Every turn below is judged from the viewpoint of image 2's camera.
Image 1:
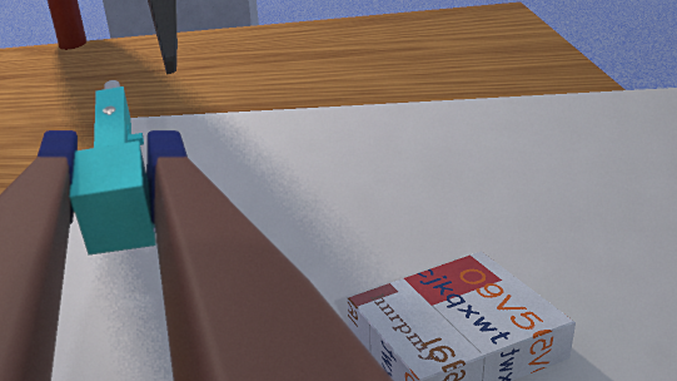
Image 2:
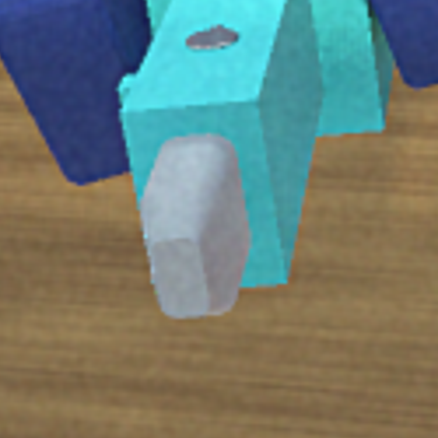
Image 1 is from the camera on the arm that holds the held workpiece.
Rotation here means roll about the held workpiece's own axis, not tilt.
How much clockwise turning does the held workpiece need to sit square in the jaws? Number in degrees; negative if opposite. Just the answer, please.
-11.5

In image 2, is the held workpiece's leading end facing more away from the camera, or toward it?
Toward

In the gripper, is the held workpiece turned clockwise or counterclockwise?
Clockwise
